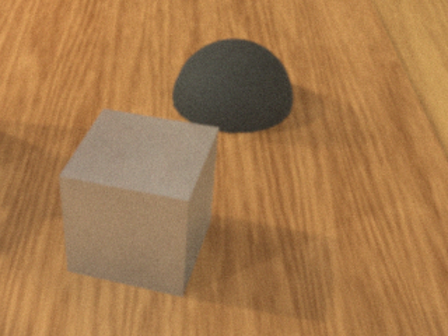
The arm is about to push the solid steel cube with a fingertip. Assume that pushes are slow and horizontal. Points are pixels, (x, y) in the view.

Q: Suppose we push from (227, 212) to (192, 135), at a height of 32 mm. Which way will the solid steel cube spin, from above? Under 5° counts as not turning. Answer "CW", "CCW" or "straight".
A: CCW
